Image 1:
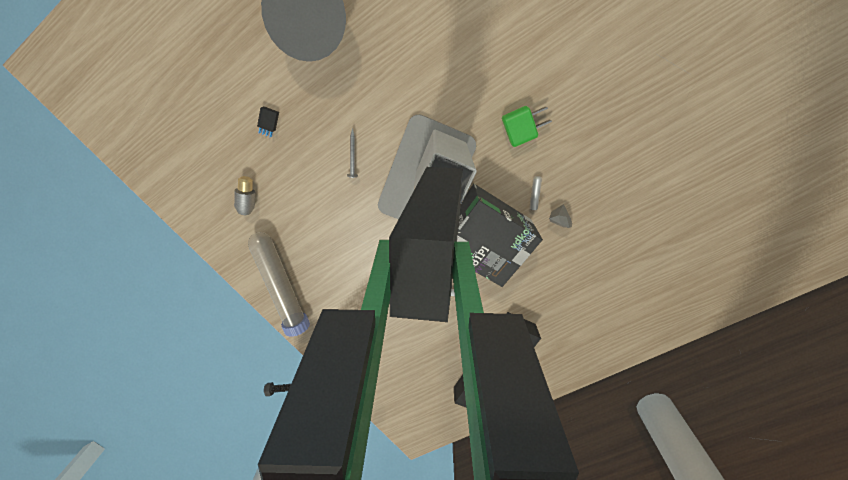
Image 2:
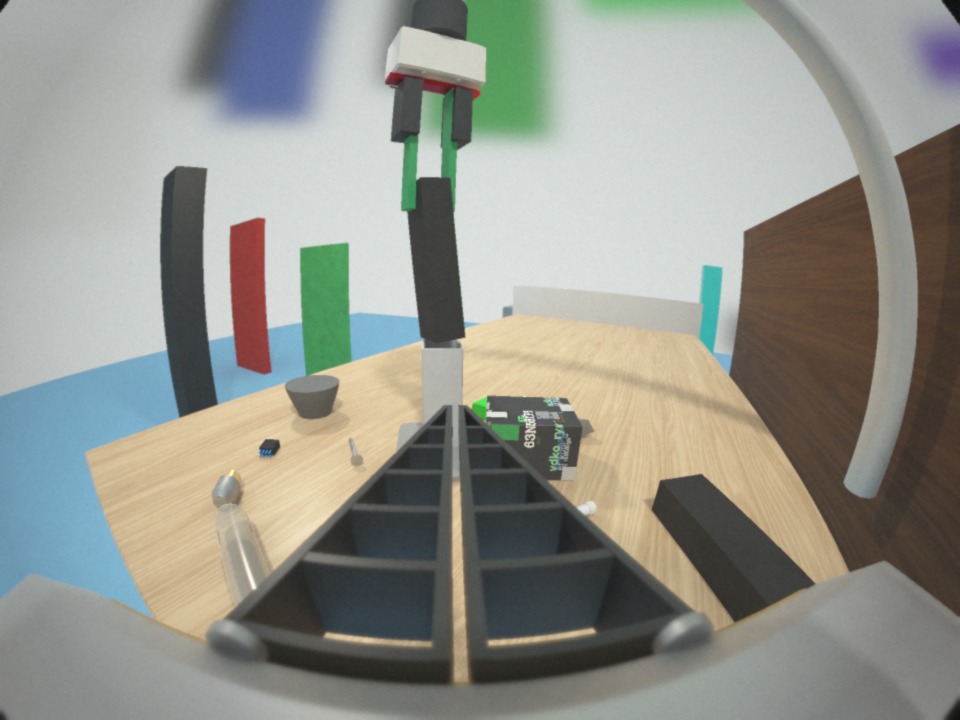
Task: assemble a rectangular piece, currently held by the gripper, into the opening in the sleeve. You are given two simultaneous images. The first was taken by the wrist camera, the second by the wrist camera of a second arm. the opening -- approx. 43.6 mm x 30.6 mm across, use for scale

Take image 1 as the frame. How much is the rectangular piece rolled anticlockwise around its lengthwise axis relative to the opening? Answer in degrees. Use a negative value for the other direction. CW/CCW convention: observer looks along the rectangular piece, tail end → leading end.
21

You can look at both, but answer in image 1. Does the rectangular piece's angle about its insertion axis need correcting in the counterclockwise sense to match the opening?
No.

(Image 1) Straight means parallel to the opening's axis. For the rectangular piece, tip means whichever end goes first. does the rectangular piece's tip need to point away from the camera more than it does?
no

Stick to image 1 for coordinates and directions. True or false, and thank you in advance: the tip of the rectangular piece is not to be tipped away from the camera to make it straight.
True

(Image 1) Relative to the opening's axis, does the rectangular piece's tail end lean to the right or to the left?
left

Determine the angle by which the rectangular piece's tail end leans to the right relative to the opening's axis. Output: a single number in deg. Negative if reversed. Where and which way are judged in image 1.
-6
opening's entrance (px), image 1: [443, 189]
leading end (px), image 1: [443, 193]
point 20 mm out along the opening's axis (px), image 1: [444, 198]
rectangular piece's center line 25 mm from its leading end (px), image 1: [440, 203]
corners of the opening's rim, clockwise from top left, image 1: [436, 155], [473, 171], [450, 220], [414, 206]
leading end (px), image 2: [442, 337]
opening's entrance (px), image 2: [441, 342]
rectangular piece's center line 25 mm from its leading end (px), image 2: [439, 309]
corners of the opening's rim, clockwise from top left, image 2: [424, 338], [456, 338], [460, 348], [424, 348]
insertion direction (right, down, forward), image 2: [-0.03, 0.97, 0.25]
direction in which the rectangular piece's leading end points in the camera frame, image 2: [0.09, 0.96, 0.25]
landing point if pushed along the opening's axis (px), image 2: [442, 343]
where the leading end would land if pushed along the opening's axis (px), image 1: [443, 191]

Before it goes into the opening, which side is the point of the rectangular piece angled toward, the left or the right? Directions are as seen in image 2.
It's angled toward the right.
